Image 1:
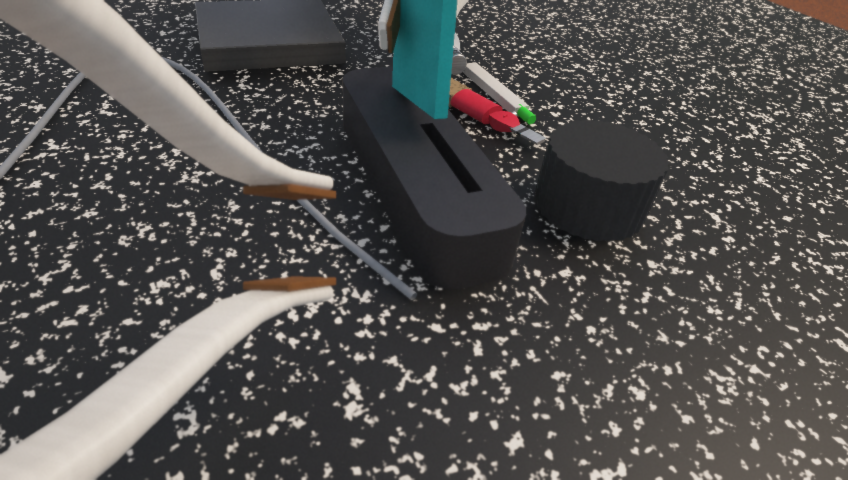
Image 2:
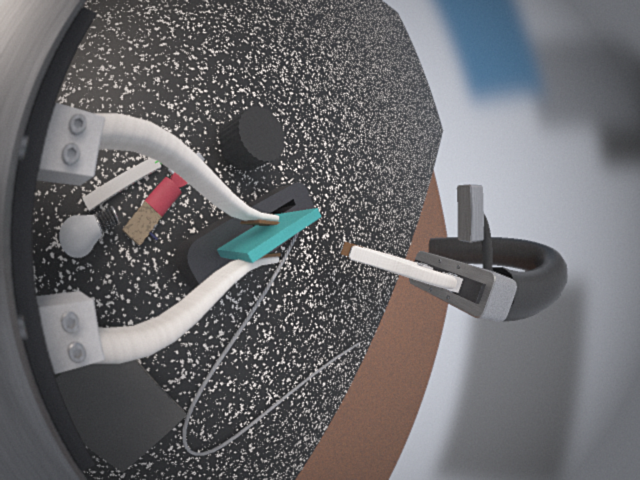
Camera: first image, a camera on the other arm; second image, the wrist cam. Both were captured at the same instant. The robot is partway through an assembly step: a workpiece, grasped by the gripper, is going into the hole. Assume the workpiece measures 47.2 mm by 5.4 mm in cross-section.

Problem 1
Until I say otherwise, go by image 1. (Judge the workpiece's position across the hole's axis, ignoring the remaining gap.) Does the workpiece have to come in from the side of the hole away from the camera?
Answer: Yes

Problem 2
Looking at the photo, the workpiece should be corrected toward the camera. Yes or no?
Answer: Yes

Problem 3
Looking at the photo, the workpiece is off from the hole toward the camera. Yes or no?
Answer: No

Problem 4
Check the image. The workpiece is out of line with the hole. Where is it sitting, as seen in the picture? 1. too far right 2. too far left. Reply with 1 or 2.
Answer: 2

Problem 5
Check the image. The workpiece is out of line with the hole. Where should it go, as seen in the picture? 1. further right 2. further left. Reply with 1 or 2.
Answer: 1

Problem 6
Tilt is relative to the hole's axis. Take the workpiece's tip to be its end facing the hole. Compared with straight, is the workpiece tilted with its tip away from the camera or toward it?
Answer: It's tilted with its tip toward the camera.

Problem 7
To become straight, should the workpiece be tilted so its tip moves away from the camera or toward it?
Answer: It should be tilted so its tip moves away from the camera.

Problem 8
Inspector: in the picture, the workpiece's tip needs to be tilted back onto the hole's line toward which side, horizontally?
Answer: Left

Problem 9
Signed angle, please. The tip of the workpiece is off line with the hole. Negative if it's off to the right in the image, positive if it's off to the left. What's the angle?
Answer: -2°

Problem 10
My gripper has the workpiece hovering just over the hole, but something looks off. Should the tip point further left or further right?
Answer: Further left.
